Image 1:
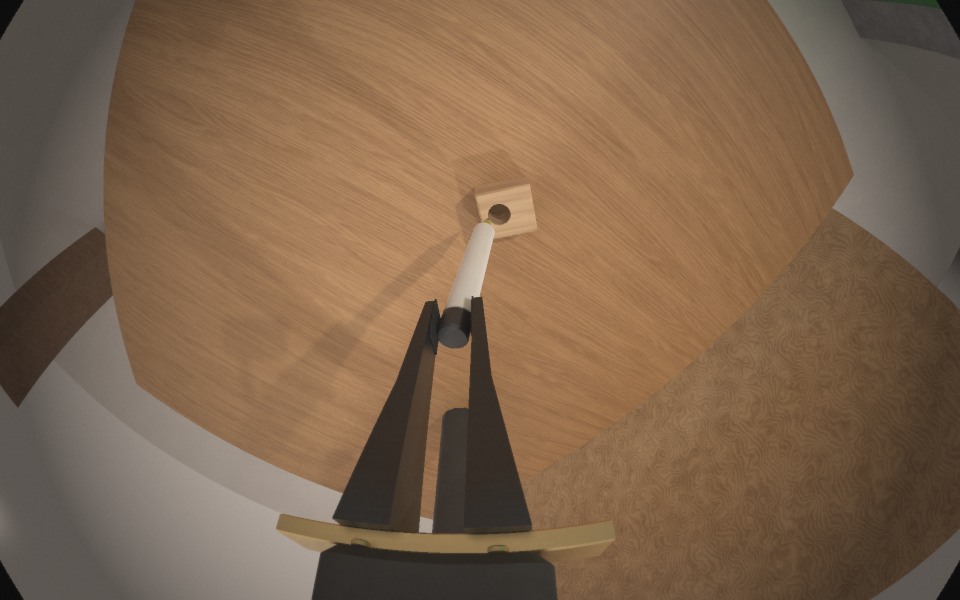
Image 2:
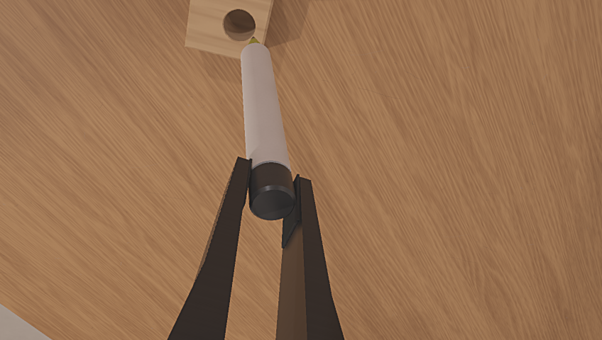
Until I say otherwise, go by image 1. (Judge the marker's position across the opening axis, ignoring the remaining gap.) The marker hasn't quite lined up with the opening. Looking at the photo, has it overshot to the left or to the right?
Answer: It has overshot to the left.
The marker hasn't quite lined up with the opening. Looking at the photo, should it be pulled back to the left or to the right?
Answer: It should be pulled back to the right.
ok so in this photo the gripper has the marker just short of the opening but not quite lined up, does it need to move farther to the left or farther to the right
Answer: farther to the right
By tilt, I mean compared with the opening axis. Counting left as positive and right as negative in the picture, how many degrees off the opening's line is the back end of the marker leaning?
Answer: 8°
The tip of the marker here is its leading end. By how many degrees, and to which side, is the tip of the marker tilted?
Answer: 8° to the right
